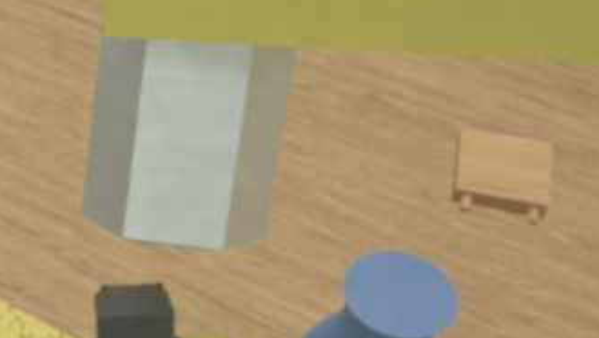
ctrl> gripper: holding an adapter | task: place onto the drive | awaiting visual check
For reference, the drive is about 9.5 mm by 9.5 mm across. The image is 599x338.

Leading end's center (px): (172, 227)
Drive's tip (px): (133, 291)
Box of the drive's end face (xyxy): [100, 281, 168, 302]
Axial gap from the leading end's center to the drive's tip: 6.7 mm
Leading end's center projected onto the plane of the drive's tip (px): (172, 277)

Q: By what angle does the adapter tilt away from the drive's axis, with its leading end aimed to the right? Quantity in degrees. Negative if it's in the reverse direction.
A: -8

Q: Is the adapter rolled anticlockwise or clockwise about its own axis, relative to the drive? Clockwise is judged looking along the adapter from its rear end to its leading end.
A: Clockwise

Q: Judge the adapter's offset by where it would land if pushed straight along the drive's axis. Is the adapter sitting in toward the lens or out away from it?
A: out

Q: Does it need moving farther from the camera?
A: No.

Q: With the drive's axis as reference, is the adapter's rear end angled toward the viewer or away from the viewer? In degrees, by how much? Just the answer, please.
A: Away, 1°

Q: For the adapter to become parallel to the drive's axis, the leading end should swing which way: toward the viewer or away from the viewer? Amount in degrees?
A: Away, 1°
